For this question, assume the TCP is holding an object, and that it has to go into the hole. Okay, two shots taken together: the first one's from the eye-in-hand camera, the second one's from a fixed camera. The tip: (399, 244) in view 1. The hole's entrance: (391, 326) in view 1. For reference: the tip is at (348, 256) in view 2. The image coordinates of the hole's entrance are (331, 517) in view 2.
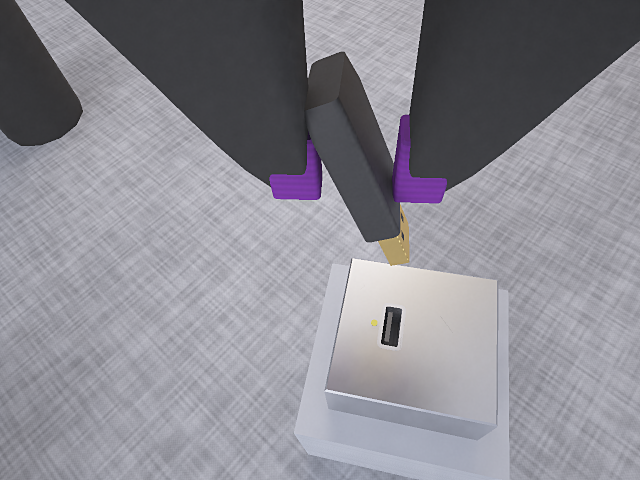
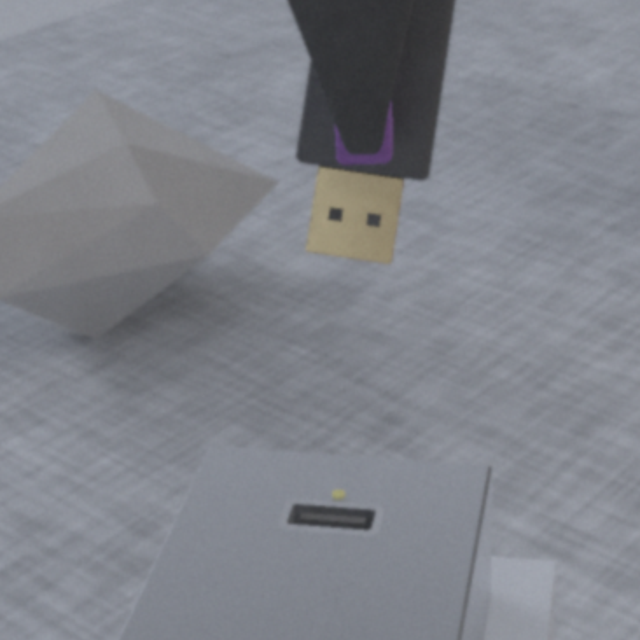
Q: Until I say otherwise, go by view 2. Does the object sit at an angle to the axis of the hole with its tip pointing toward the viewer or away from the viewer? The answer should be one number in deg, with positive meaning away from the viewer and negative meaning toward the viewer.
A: -21
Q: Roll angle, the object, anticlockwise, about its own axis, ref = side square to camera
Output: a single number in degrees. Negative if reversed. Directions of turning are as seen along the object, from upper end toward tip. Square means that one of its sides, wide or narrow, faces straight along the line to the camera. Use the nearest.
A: 0
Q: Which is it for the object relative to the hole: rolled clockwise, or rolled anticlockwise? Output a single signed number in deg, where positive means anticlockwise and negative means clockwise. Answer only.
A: 8
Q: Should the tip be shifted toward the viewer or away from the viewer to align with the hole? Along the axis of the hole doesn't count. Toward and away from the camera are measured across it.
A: Toward
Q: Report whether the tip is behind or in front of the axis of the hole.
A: Behind
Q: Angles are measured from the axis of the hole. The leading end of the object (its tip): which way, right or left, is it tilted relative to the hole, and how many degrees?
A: Left, 10°
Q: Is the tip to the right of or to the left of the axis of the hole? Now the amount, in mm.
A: 4 mm right
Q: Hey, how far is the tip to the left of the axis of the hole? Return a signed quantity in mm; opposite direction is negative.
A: -4
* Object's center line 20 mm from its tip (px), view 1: (371, 182)
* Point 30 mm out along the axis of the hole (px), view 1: (400, 281)
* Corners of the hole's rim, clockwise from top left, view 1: (386, 306), (402, 308), (397, 347), (380, 344)
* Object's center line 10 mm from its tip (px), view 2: (359, 185)
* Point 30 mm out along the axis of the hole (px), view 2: (325, 335)
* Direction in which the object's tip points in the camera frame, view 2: [-0.15, 0.99, -0.04]
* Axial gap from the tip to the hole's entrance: 42 mm
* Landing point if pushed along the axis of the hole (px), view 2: (355, 513)
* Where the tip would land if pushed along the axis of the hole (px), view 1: (388, 315)
